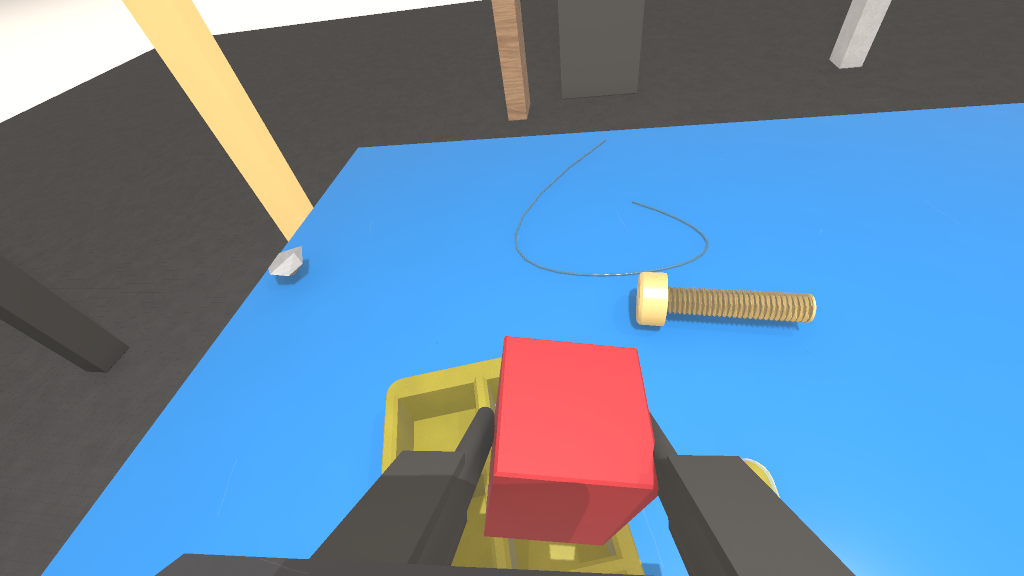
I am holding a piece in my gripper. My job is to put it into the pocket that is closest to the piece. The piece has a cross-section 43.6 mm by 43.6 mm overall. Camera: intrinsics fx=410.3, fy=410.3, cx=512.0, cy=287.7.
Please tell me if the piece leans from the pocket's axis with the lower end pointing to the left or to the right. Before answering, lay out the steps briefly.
Lower end at (543, 479)
50 mm back along its center line: (565, 425)
If it were straight, that would be at (530, 424)
The difference has a component of 34.2 px to the right
At about 3.18 px/mm, that's 34.2 / 3.18 = 10.8 mm
Its back end leans asin(10.8 / 50) = 12° that way, so its lower end points to the left
Final answer: Left

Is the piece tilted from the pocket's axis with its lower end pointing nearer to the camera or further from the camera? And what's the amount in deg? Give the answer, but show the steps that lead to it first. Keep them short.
Lower end at (543, 479)
50 mm back along its center line: (565, 425)
If it were straight, that would be at (530, 424)
The difference has a component of 6.4 px nearer to the camera
At about 3.05 px/mm, that's 6.4 / 3.05 = 2.1 mm
Its back end leans asin(2.1 / 50) = 2° that way, so its lower end points further from the camera
Final answer: Further, 2°

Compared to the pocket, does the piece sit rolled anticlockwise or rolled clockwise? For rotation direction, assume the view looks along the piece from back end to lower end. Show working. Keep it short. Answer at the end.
Across its lower end, its midline runs from (491, 474) to (594, 483)
Matched to the pocket, that would run from (491, 486) to (592, 472)
So it's rolled about 12° clockwise
Final answer: Clockwise
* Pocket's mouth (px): (552, 508)
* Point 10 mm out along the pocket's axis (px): (551, 501)
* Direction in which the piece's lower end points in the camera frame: [-0.09, 0.68, 0.73]
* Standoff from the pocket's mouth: 36.6 mm
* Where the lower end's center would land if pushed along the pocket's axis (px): (549, 506)
